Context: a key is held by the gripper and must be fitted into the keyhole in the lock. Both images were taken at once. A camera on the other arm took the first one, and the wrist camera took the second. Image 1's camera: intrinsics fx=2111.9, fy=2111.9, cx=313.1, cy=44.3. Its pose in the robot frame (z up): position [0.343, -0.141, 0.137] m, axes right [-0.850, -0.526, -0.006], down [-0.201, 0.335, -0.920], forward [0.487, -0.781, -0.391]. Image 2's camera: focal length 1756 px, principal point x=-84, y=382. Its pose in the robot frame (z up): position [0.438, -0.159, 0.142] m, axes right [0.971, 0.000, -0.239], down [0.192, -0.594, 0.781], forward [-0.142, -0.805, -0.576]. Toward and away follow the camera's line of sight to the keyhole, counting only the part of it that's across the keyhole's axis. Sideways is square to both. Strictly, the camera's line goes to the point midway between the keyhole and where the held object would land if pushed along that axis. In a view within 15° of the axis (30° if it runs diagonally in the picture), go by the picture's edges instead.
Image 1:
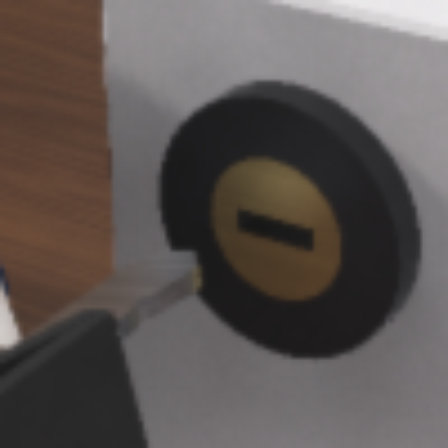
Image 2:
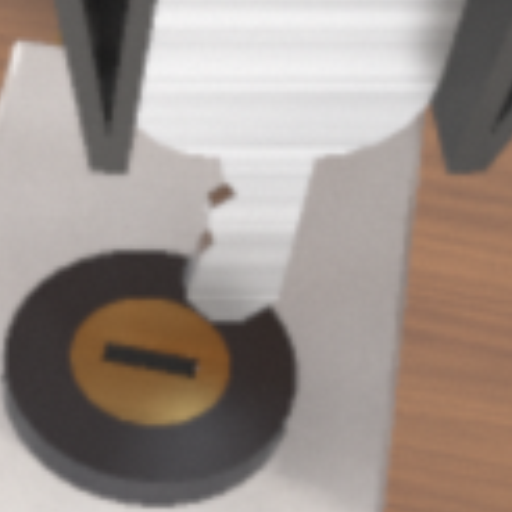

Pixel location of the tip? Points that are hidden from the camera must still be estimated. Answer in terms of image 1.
x=186, y=259
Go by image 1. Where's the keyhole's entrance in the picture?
x=275, y=229
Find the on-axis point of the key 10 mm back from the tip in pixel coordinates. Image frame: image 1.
x=119, y=308
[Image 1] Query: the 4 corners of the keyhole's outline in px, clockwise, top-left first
x=236, y=207, x=314, y=229, x=314, y=252, x=237, y=229
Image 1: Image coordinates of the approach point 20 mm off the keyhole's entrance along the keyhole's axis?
x=145, y=327
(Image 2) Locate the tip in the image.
x=224, y=312
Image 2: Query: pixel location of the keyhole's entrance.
x=150, y=360
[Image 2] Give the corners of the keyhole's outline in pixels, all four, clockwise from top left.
x=105, y=341, x=198, y=359, x=194, y=379, x=101, y=361
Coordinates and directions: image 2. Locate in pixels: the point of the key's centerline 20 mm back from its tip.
x=261, y=148
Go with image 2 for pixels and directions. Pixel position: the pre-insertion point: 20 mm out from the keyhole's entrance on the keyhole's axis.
x=177, y=207
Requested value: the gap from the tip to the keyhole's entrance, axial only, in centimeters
0.63
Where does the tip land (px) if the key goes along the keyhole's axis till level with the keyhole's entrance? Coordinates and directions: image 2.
x=214, y=357
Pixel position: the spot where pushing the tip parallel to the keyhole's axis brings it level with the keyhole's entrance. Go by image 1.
x=225, y=231
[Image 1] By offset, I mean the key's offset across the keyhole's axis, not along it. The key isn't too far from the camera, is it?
Yes, it is.
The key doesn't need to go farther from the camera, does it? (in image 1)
No, it doesn't.
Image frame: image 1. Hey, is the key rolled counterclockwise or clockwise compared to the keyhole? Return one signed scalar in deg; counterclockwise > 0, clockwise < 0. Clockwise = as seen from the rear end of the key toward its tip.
13.8
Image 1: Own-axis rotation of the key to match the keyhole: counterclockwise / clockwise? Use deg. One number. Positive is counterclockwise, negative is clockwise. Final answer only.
-13.8
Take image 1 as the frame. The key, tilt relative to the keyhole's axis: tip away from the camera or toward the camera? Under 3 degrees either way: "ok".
ok
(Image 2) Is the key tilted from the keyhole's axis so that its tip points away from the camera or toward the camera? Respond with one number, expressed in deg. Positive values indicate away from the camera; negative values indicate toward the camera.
0.0
